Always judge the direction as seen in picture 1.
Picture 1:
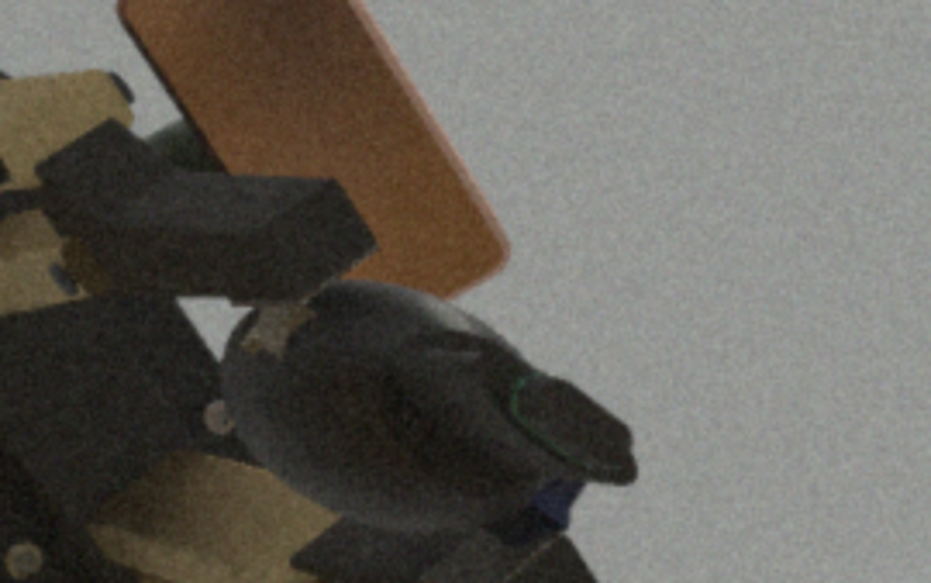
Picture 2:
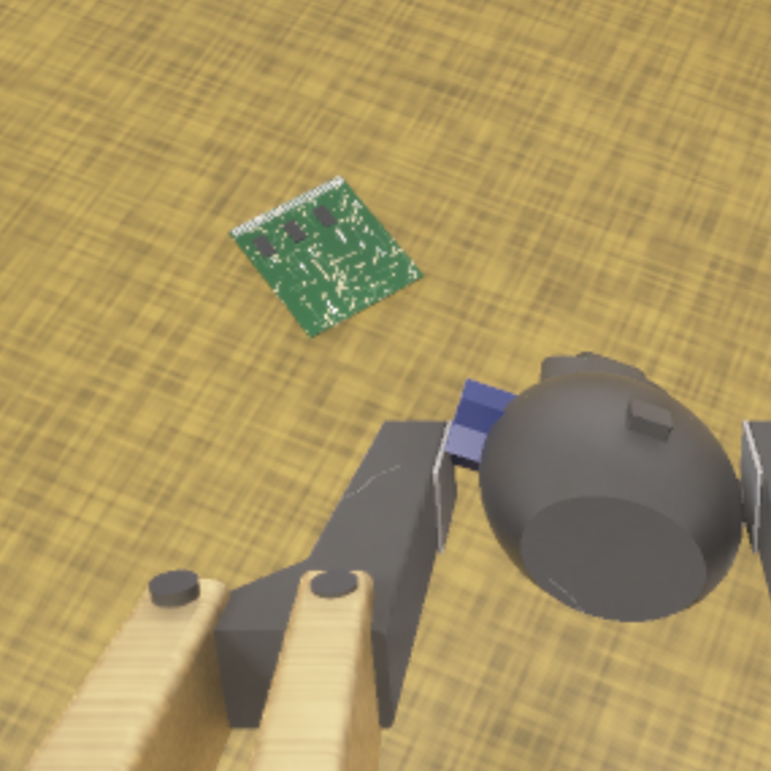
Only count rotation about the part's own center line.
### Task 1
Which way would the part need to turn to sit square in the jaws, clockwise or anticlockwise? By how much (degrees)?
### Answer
20° clockwise

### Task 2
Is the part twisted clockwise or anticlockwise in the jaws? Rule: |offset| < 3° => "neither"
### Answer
anticlockwise
